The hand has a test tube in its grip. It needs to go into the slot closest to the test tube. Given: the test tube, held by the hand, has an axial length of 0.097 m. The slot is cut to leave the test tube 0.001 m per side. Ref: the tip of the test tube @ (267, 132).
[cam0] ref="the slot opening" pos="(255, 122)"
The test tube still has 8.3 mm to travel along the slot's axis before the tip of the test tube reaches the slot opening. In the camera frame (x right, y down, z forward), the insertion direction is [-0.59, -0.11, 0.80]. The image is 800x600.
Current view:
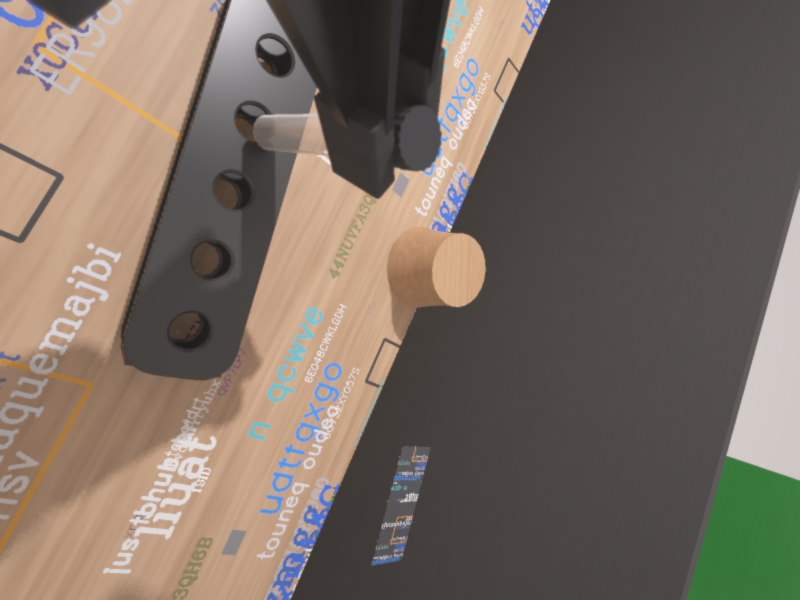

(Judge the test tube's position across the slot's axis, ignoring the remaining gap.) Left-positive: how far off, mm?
-2.8 mm
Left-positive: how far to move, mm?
2.8 mm
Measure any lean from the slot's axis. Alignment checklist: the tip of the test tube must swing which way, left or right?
right
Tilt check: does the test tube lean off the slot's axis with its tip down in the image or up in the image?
up
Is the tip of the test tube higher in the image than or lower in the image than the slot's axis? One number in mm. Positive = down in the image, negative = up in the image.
5.9
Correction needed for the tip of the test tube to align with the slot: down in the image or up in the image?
up
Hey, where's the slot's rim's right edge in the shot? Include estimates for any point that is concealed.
(273, 125)
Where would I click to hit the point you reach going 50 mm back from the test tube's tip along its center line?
(331, 135)
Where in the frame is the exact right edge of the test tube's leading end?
(281, 135)
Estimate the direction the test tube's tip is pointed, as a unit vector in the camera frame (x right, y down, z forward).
[-0.69, -0.29, 0.66]
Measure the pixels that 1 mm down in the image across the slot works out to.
2.3
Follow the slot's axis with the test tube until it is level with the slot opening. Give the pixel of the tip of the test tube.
(262, 136)
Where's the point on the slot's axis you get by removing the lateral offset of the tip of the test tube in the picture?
(260, 118)
